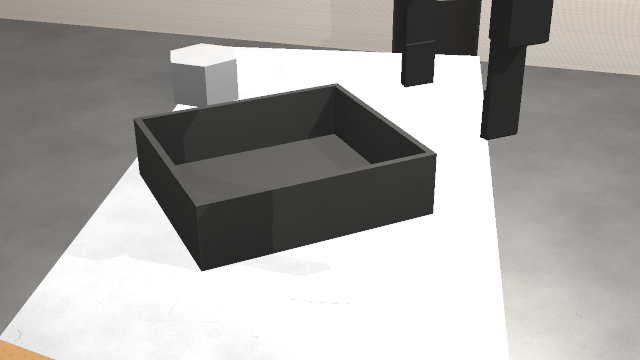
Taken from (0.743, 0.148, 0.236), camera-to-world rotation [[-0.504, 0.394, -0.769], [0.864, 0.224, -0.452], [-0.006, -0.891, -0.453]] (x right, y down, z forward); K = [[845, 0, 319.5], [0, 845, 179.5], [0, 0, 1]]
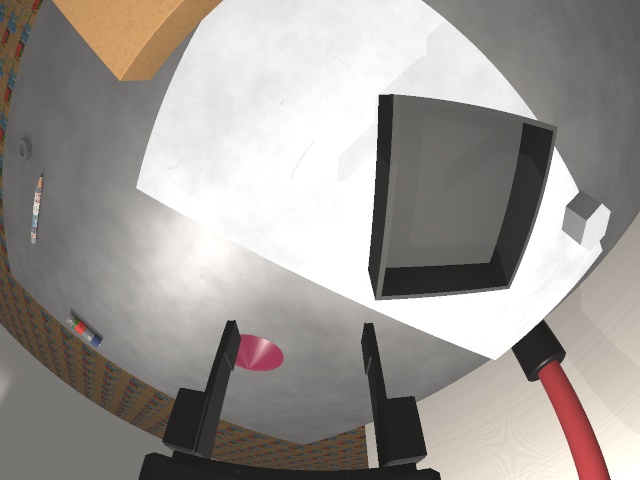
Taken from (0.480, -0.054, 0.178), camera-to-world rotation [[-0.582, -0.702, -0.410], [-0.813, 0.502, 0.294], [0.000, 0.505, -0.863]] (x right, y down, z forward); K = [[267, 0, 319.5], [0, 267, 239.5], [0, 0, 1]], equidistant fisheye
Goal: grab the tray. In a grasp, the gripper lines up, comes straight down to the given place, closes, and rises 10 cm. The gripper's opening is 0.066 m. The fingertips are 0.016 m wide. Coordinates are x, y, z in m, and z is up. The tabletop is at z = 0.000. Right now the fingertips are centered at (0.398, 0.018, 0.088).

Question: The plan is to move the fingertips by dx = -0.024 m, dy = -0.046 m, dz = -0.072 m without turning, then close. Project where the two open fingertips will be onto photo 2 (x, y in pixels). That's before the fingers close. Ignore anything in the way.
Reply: (331, 247) and (418, 247)

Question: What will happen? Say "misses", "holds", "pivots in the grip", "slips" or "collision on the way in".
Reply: holds

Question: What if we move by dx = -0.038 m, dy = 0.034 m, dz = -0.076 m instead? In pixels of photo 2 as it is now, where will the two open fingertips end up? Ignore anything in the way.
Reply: (263, 301) and (339, 302)

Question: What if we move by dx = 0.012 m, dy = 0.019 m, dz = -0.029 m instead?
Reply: (216, 294) and (320, 298)

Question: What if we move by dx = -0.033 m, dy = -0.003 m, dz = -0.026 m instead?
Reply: (286, 326) and (385, 325)

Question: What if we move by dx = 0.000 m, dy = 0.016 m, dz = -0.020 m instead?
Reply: (228, 314) and (335, 318)
